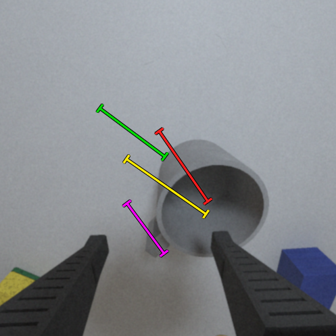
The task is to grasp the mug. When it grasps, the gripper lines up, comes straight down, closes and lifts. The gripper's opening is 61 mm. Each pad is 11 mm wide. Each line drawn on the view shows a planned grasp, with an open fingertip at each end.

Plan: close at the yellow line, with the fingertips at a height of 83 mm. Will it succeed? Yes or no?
No
